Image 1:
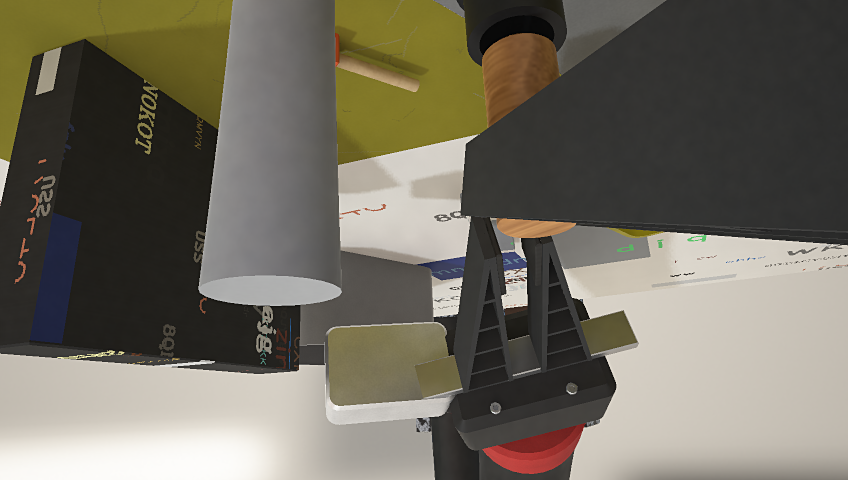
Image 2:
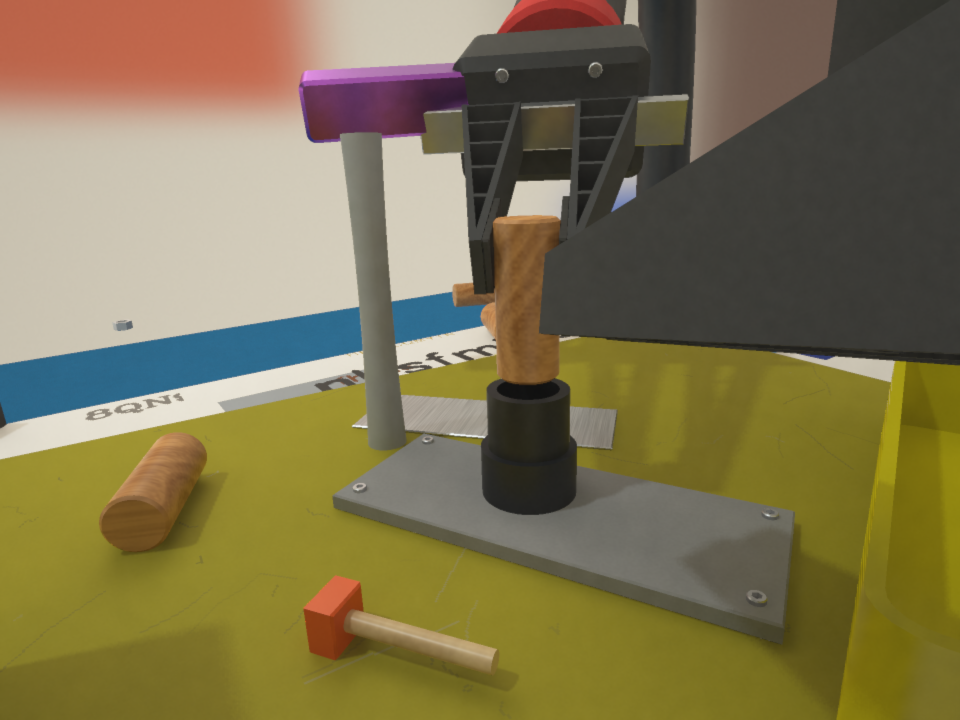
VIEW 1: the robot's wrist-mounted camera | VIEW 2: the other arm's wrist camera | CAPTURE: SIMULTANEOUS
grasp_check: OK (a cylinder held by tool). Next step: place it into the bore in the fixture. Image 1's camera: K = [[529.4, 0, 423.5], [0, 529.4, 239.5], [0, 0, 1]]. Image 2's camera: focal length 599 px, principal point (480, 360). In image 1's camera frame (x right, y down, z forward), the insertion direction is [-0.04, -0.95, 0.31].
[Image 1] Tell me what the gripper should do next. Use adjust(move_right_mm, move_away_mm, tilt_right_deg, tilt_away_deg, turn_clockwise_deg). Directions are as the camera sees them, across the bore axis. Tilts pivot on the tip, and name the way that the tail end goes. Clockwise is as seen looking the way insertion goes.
adjust(0.0, 0.0, 0, 0, 0)
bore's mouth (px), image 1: (516, 41)
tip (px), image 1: (518, 55)
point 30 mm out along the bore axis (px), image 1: (530, 162)
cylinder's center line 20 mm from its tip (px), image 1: (527, 135)
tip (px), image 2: (528, 375)
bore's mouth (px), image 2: (528, 388)
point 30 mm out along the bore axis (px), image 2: (527, 275)
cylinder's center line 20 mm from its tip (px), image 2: (527, 300)
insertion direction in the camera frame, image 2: [0.03, 0.95, 0.30]
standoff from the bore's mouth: 3.7 mm
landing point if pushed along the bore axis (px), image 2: (528, 388)
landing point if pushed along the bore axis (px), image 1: (516, 41)
